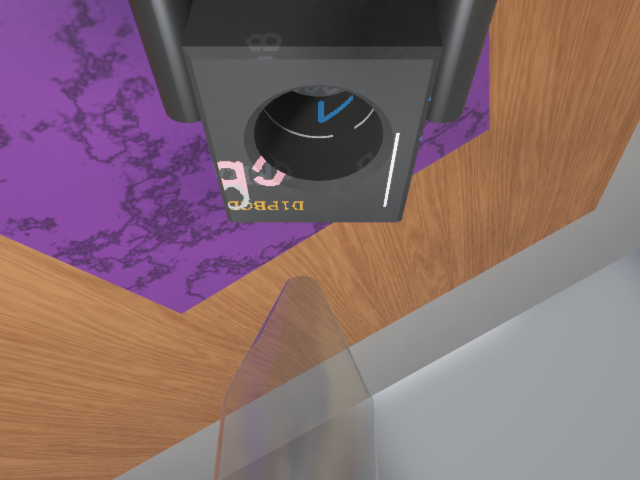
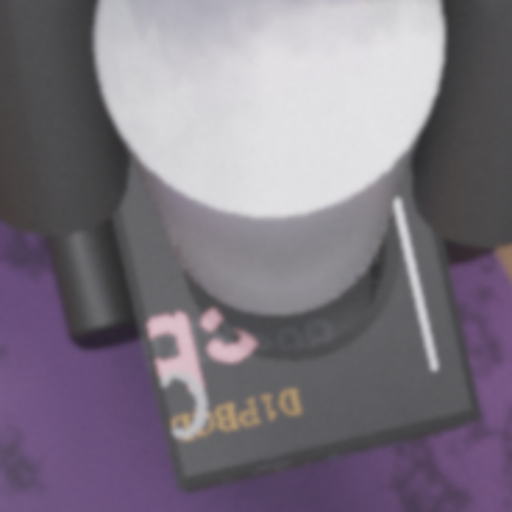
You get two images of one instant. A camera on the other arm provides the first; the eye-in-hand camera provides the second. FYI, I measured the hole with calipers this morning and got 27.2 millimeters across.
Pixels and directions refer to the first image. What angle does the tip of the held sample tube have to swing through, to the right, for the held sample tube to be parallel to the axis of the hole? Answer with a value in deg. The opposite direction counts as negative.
0

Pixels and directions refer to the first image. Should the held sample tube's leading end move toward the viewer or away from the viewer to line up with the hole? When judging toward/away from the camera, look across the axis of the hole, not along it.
toward

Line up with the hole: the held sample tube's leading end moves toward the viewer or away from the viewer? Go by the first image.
toward
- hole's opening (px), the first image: (318, 145)
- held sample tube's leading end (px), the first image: (302, 284)
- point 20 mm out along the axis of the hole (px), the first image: (318, 223)
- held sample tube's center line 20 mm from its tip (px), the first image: (298, 395)
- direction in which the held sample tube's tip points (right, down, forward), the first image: [0.01, -0.83, 0.55]
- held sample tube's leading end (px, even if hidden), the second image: (277, 240)
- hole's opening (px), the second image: (291, 250)
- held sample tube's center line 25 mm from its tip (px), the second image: (275, 191)
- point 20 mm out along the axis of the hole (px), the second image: (292, 220)
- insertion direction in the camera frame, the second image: [0.00, -0.06, 1.00]
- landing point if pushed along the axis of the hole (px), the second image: (277, 282)
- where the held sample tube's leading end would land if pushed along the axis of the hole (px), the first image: (305, 158)
